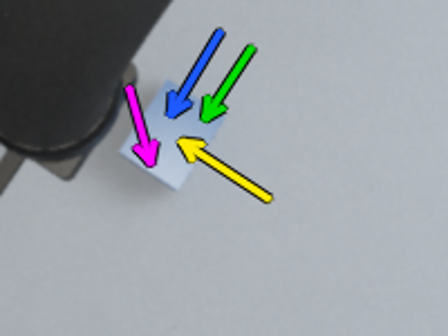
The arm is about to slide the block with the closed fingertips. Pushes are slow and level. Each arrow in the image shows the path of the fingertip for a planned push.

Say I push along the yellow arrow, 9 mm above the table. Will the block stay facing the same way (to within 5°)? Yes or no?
Yes
